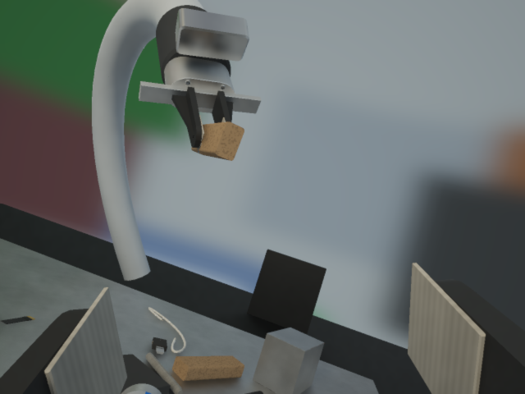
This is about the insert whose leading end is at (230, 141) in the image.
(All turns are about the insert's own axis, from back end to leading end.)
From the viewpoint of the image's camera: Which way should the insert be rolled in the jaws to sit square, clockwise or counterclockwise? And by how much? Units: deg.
18° counterclockwise
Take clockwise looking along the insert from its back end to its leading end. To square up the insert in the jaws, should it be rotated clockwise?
yes
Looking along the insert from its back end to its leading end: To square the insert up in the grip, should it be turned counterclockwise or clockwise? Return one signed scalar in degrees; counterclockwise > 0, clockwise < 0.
-18
